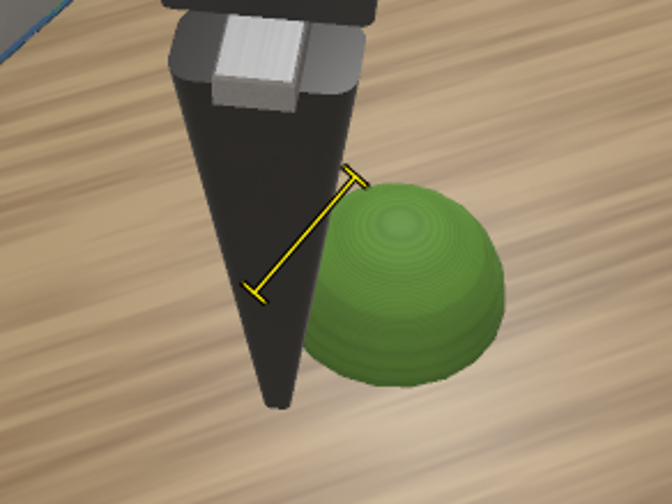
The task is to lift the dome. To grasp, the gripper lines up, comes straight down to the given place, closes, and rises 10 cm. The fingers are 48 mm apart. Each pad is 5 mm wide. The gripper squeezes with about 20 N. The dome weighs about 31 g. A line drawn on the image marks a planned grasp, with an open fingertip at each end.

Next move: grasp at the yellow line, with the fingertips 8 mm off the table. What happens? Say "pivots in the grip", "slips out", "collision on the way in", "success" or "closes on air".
slips out
